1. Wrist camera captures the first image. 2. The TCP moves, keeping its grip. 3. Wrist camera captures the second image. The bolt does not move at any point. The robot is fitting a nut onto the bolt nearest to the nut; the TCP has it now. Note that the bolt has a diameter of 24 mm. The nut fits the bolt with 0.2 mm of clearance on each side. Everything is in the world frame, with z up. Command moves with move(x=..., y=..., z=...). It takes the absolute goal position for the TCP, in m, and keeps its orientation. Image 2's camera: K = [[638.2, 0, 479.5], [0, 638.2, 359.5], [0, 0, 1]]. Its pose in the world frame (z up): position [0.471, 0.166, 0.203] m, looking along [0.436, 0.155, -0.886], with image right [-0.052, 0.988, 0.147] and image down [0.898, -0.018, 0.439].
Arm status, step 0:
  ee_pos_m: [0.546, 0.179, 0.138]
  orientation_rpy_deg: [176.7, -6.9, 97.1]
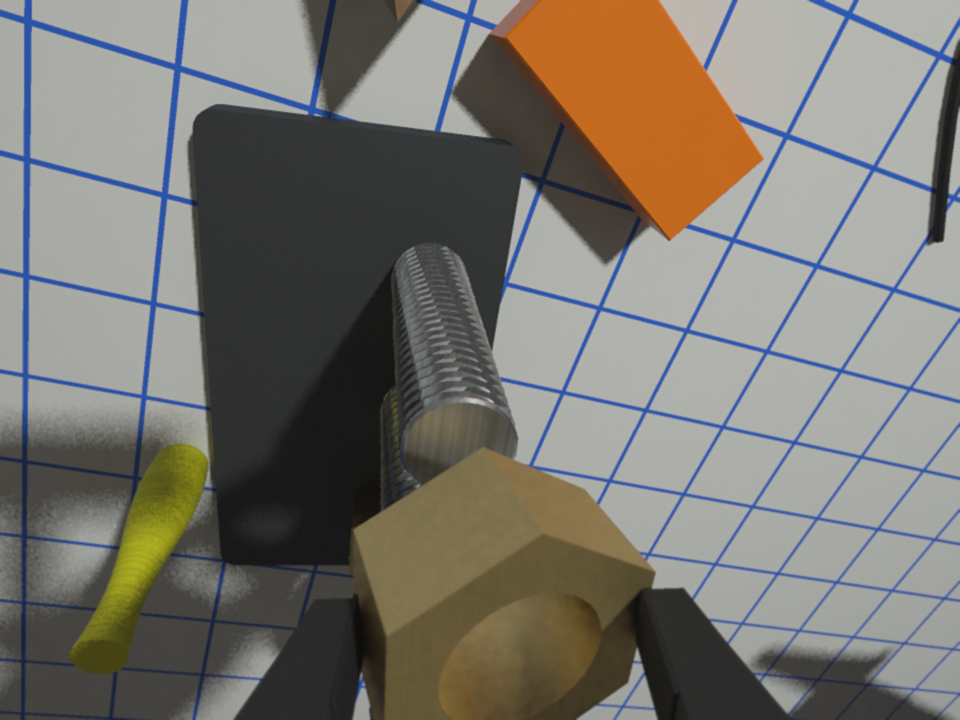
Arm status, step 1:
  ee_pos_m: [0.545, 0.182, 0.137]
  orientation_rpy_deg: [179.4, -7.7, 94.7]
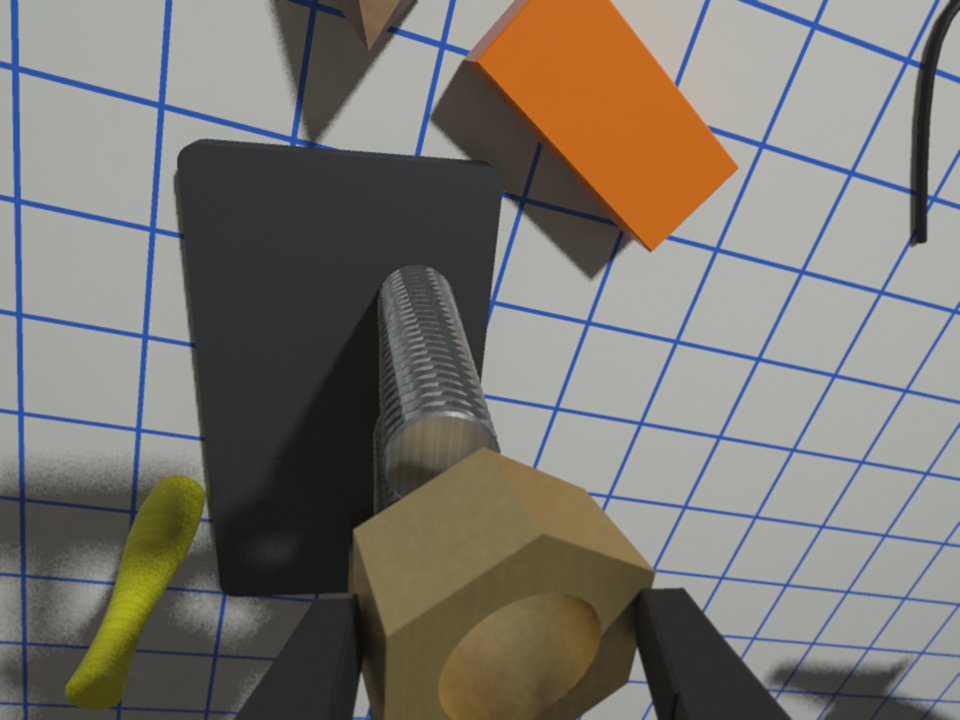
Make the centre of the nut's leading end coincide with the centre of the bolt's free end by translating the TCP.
move(x=0.542, y=0.179, z=0.113)
